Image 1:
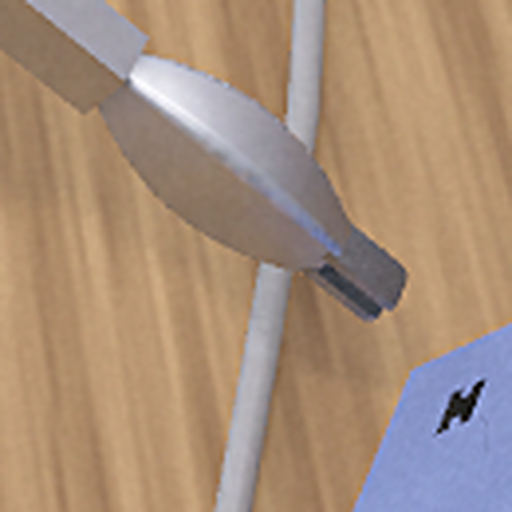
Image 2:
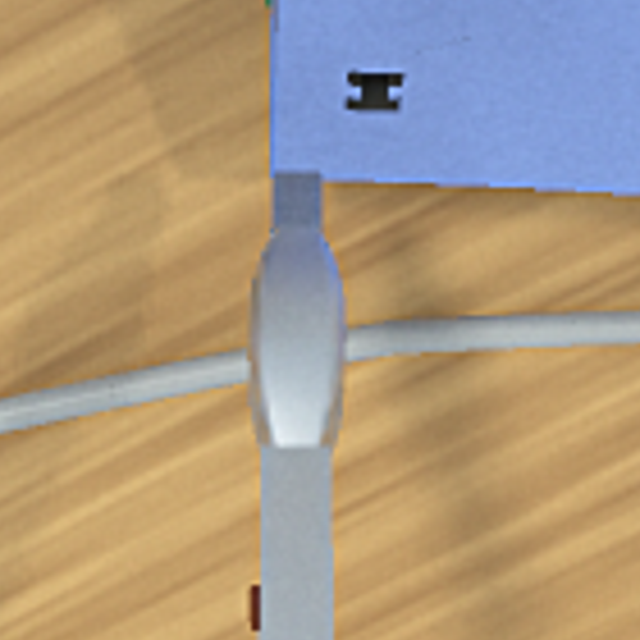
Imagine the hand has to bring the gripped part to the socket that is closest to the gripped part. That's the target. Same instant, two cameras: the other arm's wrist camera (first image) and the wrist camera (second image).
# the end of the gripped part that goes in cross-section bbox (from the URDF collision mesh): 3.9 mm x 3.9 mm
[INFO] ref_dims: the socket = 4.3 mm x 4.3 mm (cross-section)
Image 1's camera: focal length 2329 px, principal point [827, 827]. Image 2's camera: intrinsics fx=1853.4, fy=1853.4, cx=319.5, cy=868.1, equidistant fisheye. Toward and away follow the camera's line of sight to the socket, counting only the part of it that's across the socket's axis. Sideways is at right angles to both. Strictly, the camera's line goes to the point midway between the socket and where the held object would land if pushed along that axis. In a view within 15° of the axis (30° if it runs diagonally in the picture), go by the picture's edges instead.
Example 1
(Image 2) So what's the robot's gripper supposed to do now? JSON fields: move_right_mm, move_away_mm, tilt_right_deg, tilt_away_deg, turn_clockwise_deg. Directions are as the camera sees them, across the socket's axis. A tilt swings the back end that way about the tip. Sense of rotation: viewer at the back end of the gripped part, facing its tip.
{"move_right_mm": 6.2, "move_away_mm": -2.2, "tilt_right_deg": 1, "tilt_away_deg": -2, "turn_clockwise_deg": 2}
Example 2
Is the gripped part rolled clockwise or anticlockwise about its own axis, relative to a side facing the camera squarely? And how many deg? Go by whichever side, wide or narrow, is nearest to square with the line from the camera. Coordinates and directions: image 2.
Can't tell exactly from this view: somewhere between 9° clockwise and 22° anticlockwise. A closer look or another angle would help.
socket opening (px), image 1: [460, 406]
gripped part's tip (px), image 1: [390, 299]
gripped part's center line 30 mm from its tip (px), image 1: [74, 43]
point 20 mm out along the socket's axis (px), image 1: [266, 246]
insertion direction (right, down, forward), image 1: [0.64, 0.50, 0.59]
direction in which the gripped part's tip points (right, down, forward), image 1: [0.66, 0.50, 0.56]
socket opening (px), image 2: [374, 92]
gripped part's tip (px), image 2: [297, 184]
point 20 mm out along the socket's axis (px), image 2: [383, 281]
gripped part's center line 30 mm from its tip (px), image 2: [296, 514]
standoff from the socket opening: 7.9 mm
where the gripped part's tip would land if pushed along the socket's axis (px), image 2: [296, 114]
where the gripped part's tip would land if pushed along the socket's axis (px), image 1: [462, 359]
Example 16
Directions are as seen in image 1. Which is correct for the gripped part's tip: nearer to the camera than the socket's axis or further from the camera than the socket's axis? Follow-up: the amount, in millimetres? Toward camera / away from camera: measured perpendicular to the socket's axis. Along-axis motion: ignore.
further, 5.9 mm
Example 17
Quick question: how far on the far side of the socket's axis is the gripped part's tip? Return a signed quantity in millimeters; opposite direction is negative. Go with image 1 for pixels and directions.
5.9
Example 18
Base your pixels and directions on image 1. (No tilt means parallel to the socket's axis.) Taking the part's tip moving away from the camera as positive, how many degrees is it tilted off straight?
-2°
